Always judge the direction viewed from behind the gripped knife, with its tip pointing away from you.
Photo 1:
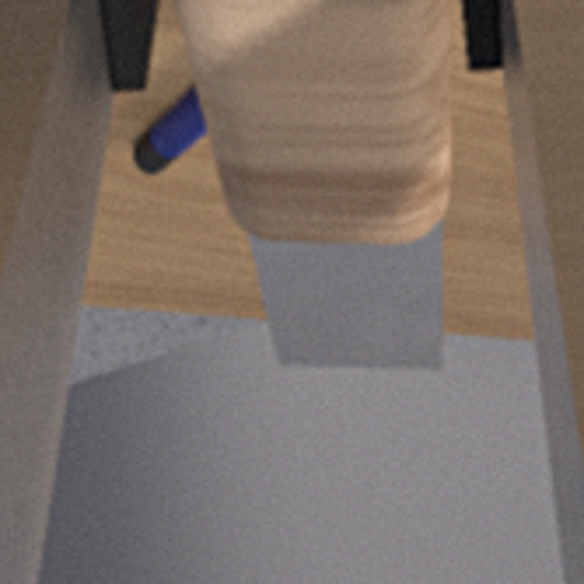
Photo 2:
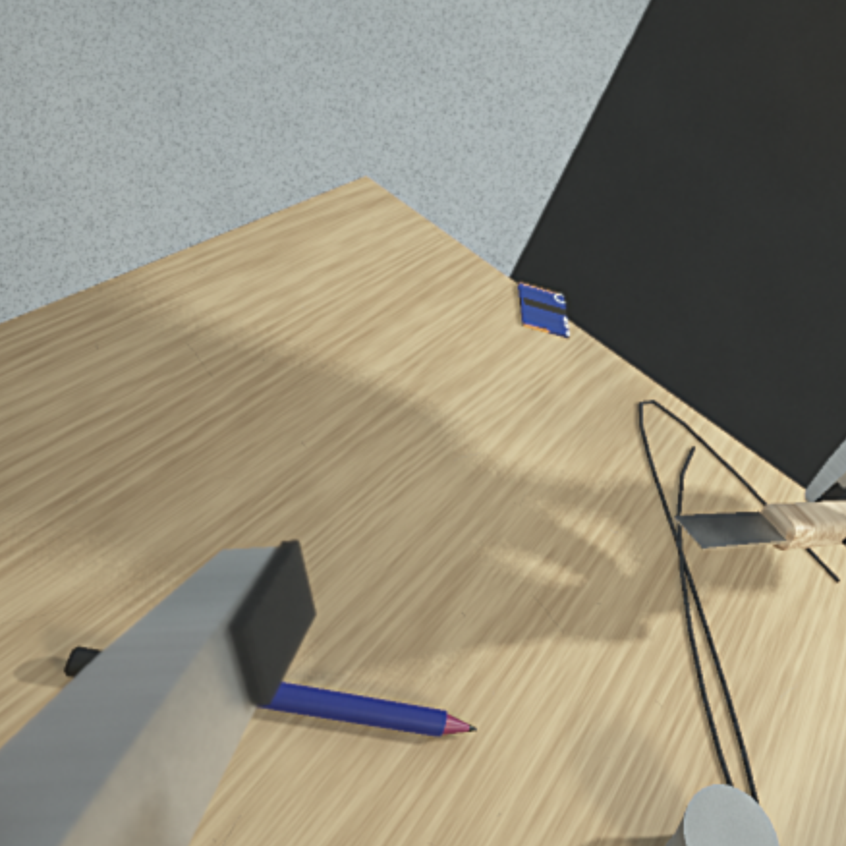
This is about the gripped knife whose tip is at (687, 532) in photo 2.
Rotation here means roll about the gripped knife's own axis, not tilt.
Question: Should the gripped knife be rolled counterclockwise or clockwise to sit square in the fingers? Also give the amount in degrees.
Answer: counterclockwise, 4.5 degrees
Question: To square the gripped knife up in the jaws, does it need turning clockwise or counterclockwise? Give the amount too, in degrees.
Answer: counterclockwise, 4.5 degrees
